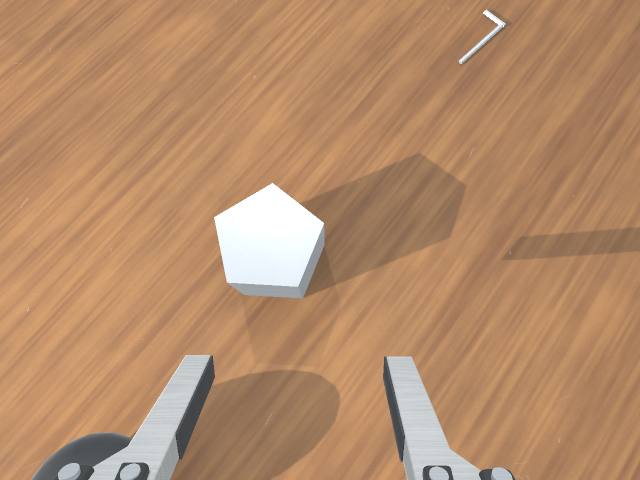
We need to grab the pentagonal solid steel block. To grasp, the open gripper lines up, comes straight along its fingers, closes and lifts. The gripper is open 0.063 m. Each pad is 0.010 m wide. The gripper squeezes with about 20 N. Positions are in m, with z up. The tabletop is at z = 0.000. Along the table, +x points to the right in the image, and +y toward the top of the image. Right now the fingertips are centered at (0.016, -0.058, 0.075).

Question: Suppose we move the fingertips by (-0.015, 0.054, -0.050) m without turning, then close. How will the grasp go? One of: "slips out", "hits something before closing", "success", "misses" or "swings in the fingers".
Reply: success
